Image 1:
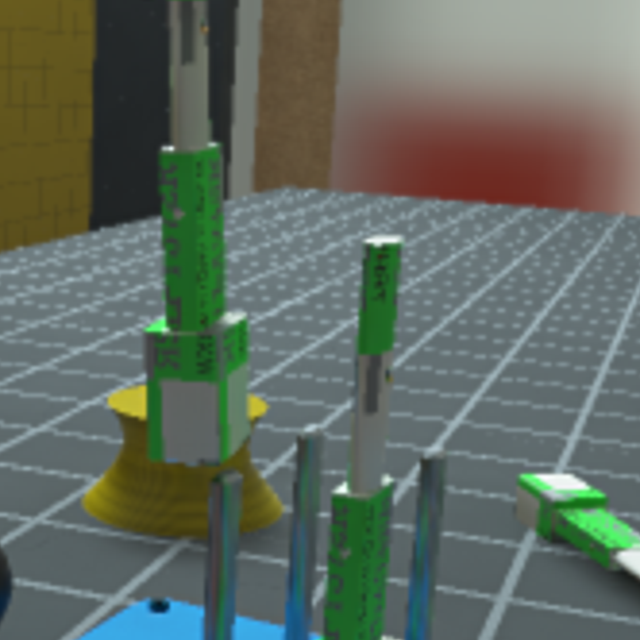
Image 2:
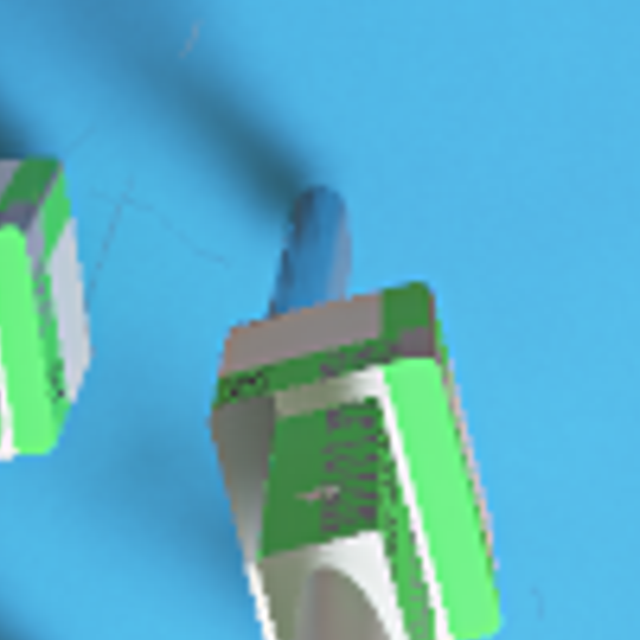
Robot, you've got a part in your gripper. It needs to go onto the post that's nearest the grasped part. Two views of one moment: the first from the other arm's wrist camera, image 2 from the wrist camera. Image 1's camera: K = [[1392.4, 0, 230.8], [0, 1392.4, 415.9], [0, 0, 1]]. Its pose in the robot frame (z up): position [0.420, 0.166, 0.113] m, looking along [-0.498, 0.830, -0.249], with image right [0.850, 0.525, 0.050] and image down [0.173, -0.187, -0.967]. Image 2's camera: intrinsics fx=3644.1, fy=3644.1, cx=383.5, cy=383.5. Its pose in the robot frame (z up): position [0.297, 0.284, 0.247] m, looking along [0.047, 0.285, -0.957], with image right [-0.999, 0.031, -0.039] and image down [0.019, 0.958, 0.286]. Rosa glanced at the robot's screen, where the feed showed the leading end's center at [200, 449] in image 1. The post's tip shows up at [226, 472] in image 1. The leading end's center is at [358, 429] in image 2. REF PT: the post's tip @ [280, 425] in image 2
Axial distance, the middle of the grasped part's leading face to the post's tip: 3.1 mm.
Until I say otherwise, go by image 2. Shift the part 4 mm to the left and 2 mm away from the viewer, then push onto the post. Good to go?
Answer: No. Swing the part's tail end 4 deg away from the viewer, pivoting on its leading end. Roll it 7 deg clockwise, as seen from its tail end. Then make that move, and guide it straight on.
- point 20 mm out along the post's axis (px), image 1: [233, 347]
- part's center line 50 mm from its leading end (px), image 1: [190, 125]
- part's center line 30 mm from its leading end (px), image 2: [354, 572]
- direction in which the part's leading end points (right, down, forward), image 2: [0.00, -0.22, 0.98]
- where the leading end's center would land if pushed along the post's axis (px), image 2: [360, 412]
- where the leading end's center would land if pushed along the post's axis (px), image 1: [199, 468]
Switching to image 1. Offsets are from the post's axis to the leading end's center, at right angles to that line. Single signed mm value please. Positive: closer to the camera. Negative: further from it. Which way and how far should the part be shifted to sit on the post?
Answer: 2
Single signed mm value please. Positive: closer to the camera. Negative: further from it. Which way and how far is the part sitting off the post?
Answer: -2
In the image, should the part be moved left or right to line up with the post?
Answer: Right
